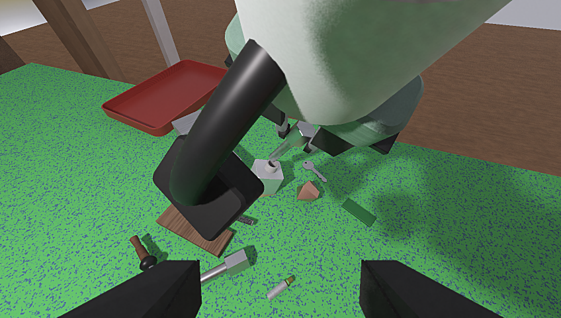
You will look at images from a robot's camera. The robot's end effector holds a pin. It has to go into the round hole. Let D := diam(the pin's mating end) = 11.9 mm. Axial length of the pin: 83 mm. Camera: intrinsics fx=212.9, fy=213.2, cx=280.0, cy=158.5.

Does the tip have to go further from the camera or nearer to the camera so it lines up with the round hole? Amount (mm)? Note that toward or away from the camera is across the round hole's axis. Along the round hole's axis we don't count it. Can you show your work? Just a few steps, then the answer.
Tip at (272,158), round hole at (272,163)
Gap along the axis ≈ 11.0 mm
Pushed straight in, it lands at (269,163)
Its miss has a component of 1.2 px nearer to the camera
Scale that way ≈ 0.49 px/mm
Offset = 1.2 / 0.49 = 2.4 mm
Answer: further, 2.4 mm
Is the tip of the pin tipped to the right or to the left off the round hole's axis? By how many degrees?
left, 13 degrees
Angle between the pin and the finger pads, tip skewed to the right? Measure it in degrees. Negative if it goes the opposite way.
-15
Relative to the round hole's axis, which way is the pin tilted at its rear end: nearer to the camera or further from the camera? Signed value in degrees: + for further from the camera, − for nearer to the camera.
-15
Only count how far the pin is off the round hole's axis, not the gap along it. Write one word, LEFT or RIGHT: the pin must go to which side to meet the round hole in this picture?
RIGHT
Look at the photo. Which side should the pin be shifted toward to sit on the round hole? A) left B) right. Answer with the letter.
B
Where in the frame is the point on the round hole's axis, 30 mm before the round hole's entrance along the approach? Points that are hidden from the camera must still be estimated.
(280,148)
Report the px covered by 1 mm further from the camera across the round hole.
0.5
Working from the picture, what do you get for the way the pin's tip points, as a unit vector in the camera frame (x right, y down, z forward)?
[-0.46, 0.38, 0.80]
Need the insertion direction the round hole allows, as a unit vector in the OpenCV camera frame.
[-0.35, 0.67, 0.66]
